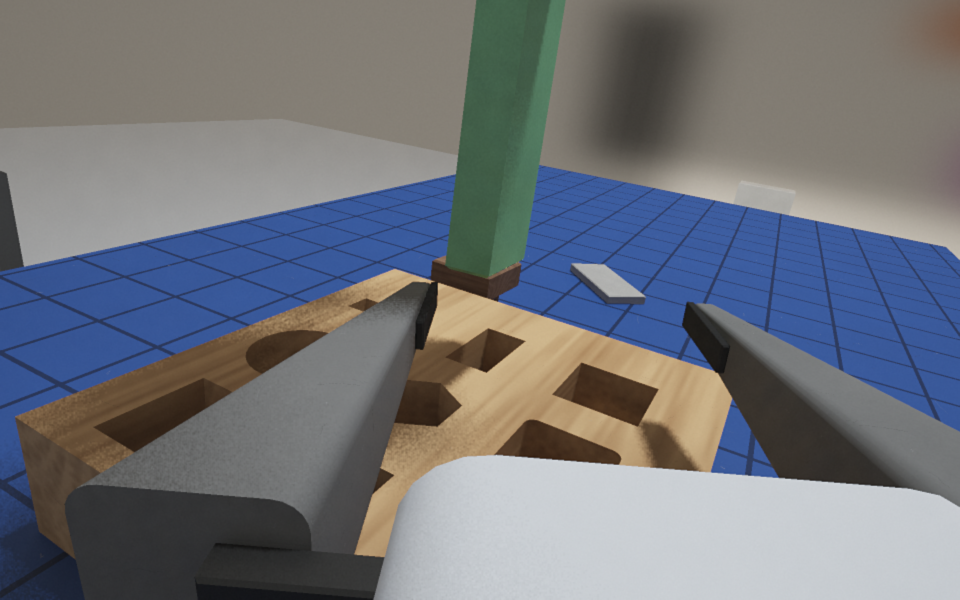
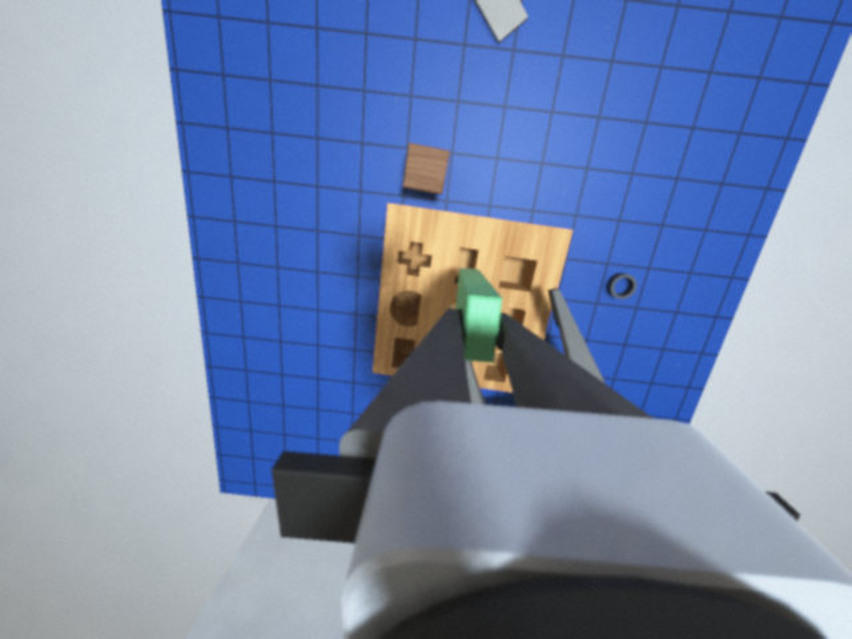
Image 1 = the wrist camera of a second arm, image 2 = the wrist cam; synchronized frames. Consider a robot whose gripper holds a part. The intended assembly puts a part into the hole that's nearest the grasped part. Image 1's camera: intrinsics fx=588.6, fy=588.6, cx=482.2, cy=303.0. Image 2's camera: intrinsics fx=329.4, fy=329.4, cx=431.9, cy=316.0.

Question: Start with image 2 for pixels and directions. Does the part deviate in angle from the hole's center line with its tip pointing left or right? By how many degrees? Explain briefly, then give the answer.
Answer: Tip at [467, 287]
50 mm back along its center line: [471, 300]
If it were straight, that would be at [472, 304]
The difference has a component of 0.9 px left
At about 1.5 px/mm, that's 0.9 / 1.5 = 0.6 mm
Its rear end leans asin(0.6 / 50) = 1° that way, so its tip points right
Final answer: 1° right
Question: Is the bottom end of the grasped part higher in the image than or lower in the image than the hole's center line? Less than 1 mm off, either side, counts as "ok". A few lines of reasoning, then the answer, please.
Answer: Tip at [467, 287], hole at [466, 266]
Gap along the axis ≈ 36.5 mm
Pushed straight in, it lands at [464, 278]
Its miss has a component of 12.1 px toward the bottom of the picture
Scale that way ≈ 1.08 px/mm
Offset = 12.1 / 1.08 = 11.2 mm
Final answer: Lower
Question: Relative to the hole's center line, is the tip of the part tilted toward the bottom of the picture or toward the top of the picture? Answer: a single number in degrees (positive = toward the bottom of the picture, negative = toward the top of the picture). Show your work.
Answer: Tip at [467, 287]
50 mm back along its center line: [471, 300]
If it were straight, that would be at [472, 304]
The difference has a component of 4.6 px toward the top of the picture
At about 1.44 px/mm, that's 4.6 / 1.44 = 3.2 mm
Its rear end leans asin(3.2 / 50) = 4° that way, so its tip points toward the bottom of the picture
Final answer: 4
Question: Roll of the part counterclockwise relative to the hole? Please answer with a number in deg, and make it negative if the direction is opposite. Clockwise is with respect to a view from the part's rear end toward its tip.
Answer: 4
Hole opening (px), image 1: [487, 348]
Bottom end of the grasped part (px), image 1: [486, 265]
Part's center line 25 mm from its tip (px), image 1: [496, 191]
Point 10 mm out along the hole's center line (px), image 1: [490, 325]
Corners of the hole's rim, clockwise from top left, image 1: [445, 357], [488, 328], [526, 341], [486, 373]
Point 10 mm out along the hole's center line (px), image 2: [467, 268]
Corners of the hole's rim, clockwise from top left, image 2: [460, 246], [479, 249], [472, 285], [454, 283]
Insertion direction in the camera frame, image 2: [0.04, -0.31, 0.95]
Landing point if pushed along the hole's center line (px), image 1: [473, 359]
